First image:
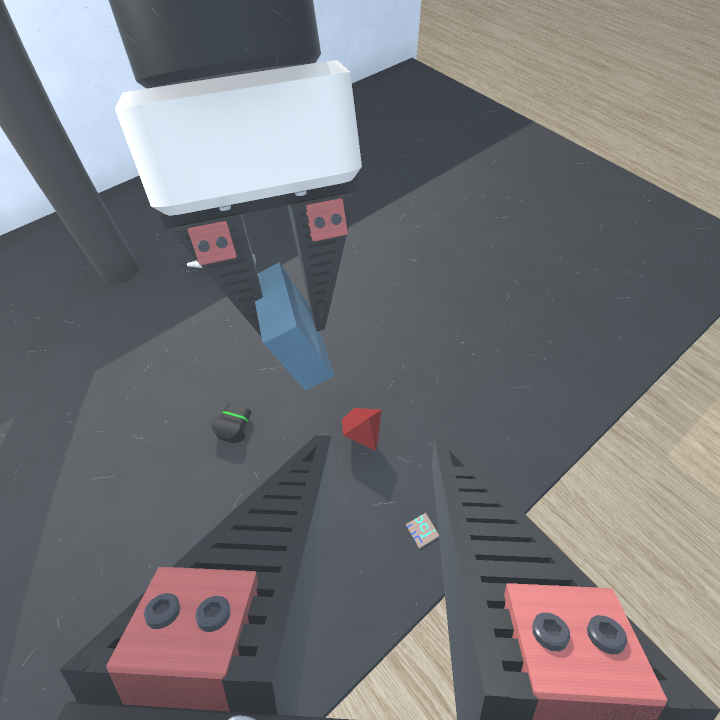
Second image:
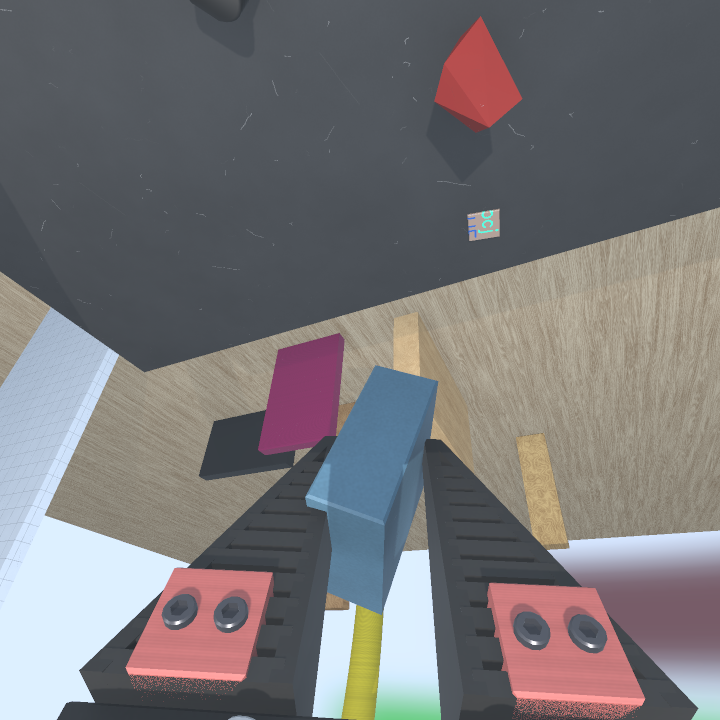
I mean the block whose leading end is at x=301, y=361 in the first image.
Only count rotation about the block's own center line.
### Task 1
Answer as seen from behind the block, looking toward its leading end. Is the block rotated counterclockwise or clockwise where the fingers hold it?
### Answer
clockwise
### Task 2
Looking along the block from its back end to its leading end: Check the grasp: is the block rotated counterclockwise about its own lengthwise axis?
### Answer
no
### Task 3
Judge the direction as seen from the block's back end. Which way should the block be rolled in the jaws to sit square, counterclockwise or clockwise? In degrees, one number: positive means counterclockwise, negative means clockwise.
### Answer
18
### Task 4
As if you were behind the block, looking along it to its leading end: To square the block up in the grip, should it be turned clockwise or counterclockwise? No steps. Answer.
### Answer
counterclockwise
